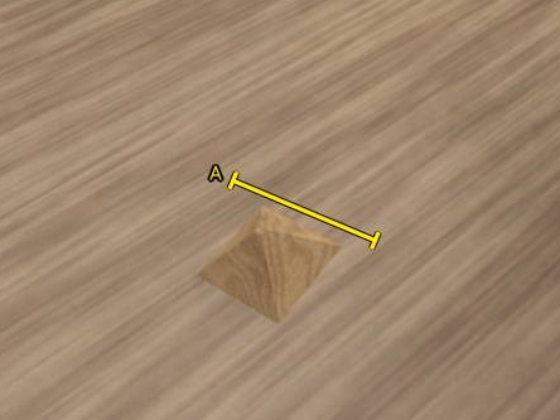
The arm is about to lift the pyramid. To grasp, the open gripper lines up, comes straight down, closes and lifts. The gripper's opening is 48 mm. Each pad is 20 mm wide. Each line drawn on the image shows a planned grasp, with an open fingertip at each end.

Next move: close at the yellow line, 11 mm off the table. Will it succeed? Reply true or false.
false
